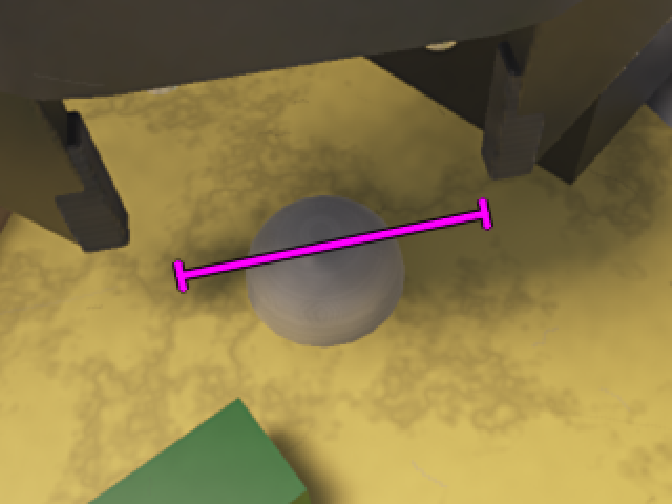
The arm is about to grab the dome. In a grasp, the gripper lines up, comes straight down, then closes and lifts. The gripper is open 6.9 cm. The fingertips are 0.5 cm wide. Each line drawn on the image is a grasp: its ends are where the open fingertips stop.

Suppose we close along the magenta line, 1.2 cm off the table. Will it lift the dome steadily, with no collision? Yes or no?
No
